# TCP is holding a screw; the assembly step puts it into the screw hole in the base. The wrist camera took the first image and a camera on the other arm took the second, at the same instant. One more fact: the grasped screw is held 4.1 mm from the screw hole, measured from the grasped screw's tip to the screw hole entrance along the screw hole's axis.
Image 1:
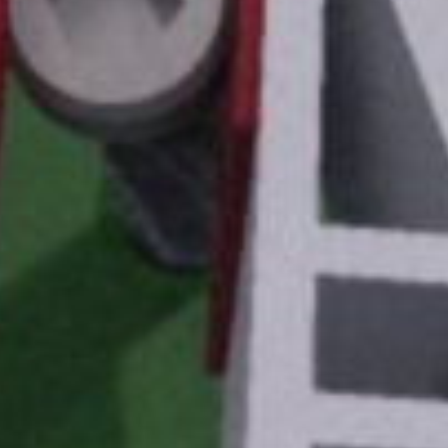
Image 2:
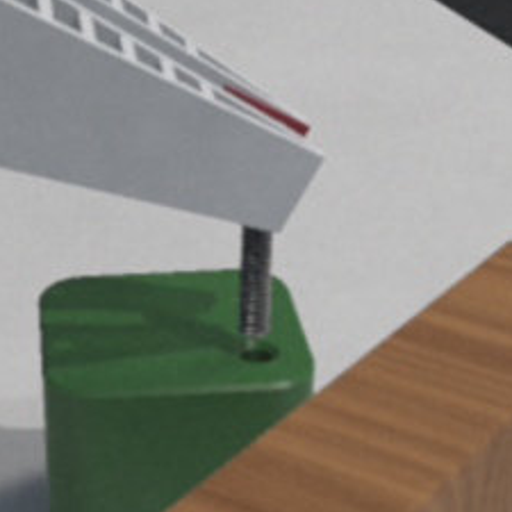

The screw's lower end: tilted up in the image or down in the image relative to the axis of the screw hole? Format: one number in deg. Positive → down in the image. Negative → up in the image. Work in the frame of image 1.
1
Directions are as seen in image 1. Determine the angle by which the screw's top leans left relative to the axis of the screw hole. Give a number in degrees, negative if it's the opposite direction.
6
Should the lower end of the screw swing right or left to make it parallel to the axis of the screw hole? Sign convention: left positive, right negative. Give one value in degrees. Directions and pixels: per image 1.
6
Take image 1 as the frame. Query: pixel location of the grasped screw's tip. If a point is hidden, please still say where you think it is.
(188, 206)
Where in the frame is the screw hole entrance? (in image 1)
(186, 207)
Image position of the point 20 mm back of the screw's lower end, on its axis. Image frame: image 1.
(153, 106)
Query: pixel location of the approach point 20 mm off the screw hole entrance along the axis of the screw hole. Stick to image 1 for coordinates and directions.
(203, 117)
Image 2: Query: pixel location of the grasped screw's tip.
(253, 332)
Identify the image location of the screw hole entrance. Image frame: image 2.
(256, 351)
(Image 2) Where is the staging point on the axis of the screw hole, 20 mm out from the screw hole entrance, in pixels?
(261, 252)
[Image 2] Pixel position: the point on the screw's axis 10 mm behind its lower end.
(255, 280)
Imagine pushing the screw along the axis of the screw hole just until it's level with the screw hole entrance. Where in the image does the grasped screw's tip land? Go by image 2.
(252, 351)
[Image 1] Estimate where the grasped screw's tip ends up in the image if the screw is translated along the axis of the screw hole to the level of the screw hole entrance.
(185, 222)
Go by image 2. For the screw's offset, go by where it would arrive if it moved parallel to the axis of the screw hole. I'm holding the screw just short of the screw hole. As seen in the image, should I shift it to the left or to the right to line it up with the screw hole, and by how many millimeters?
To the right, 0.7 mm
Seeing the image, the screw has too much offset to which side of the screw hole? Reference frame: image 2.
The left
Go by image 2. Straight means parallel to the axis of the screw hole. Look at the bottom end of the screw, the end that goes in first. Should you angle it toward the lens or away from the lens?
away
